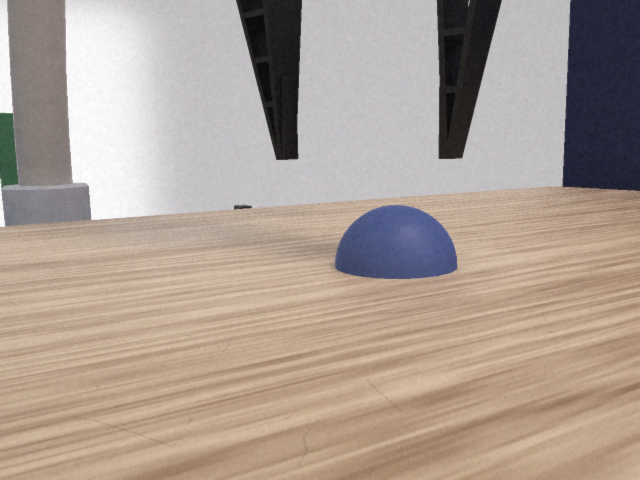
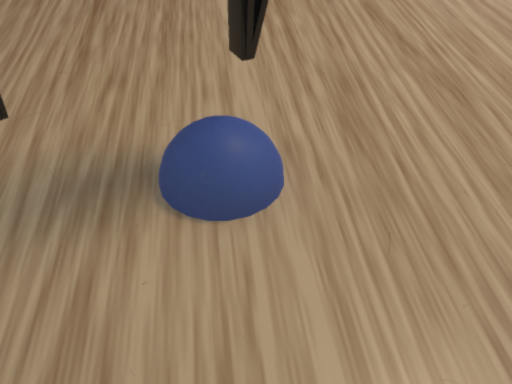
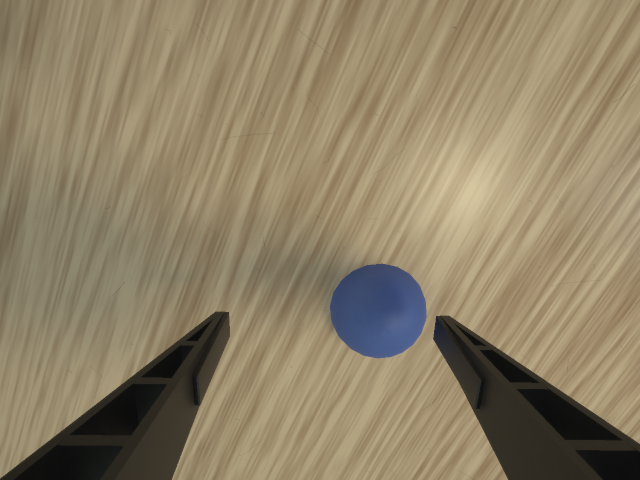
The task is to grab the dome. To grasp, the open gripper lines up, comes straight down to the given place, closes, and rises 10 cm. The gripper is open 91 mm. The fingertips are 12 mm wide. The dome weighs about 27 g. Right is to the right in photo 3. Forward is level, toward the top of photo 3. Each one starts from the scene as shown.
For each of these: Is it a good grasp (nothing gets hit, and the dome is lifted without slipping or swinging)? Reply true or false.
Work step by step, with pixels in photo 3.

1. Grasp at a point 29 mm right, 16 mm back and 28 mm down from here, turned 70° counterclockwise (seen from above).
Open fingertips: (350, 392) and (420, 249)
Their height above the table: 20 mm
Way in: clear.
The fingers overlap it by 8 mm from their tips.
They meet a corner or a slope.
That's too steep for friction to hold.
Answer: false

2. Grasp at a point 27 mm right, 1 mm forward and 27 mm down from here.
Open fingertips: (294, 295) and (469, 298)
Their height above the table: 21 mm
Way in: clear.
The fingers overlap it by 4 mm from their tips.
They meet a corner or a slope.
That's too steep for friction to hold.
Answer: false
